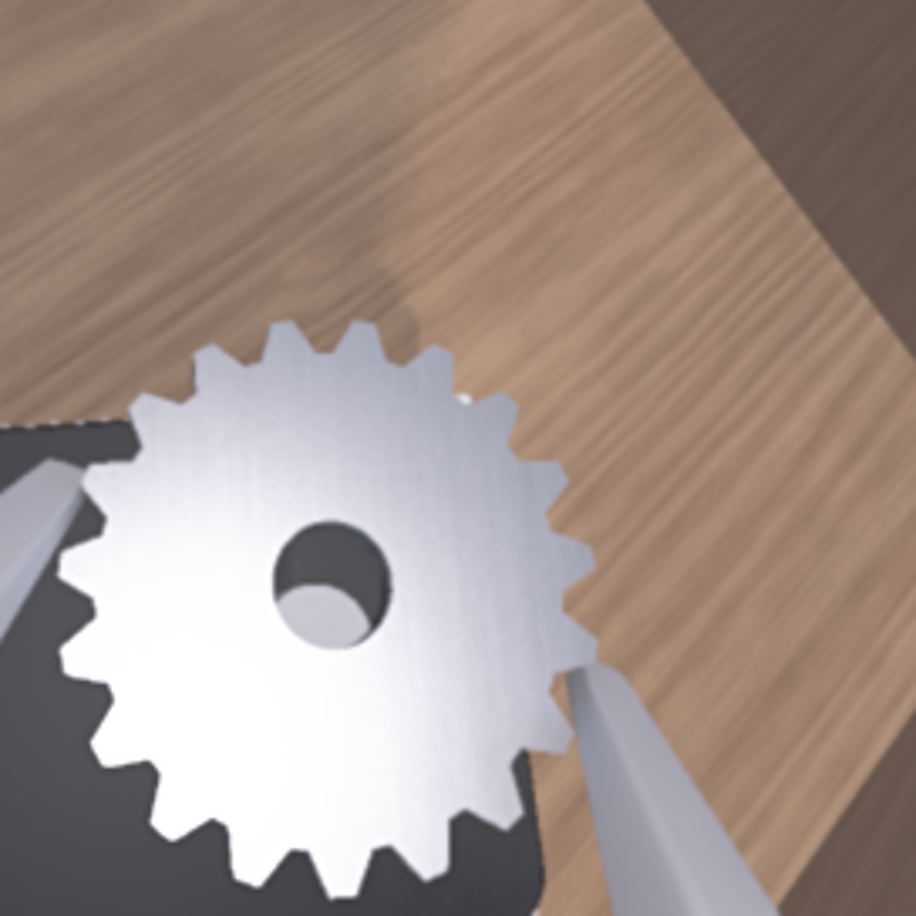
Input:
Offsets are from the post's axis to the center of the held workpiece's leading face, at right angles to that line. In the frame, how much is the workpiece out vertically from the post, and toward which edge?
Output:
6 mm, toward the top edge

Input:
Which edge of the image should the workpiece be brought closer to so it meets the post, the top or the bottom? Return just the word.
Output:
bottom
